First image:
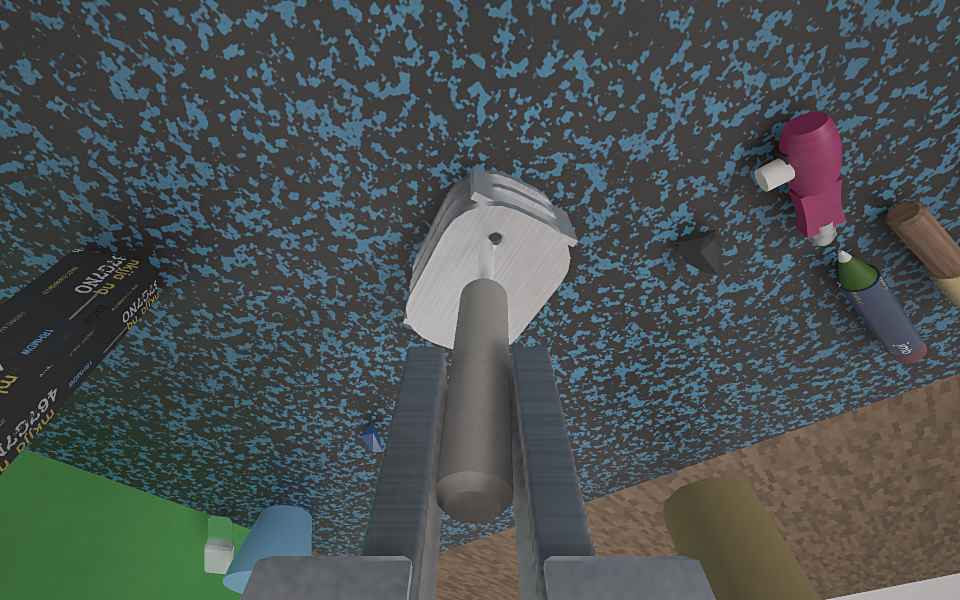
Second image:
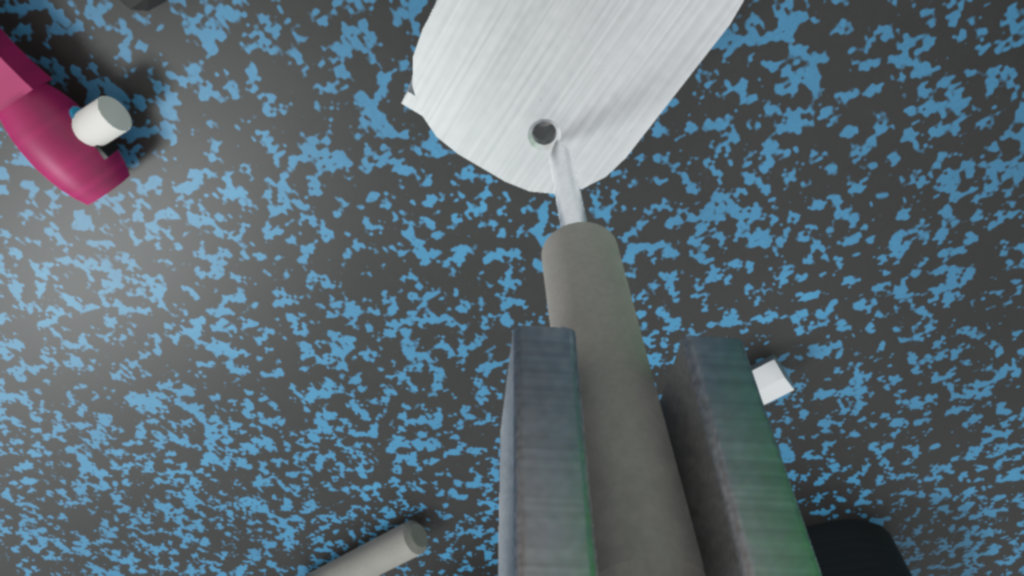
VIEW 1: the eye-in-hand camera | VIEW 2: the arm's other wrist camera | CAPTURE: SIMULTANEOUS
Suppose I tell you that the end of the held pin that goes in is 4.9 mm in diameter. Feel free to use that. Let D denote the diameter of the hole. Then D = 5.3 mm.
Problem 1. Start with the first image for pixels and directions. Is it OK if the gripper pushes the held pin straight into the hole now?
Not yet. Swing the held pin's tail end 3.2 deg right and 6.6 deg farther from the camera, pivoting on its tip. Shift the held pin 2.8 mm right and 1.3 mm farther from the camera. Then slide it straight in.
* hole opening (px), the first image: (495, 240)
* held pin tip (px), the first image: (487, 238)
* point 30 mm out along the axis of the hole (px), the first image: (500, 292)
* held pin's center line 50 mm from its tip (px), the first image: (482, 320)
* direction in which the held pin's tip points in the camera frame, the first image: [0.04, -0.55, 0.83]
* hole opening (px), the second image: (544, 135)
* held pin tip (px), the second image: (557, 140)
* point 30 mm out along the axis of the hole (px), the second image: (548, 197)
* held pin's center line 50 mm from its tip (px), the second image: (587, 291)
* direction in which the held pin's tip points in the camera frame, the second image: [-0.04, -0.64, 0.77]
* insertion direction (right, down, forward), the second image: [0.01, -0.55, 0.83]
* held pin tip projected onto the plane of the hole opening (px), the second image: (557, 140)
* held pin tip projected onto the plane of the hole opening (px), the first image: (487, 238)
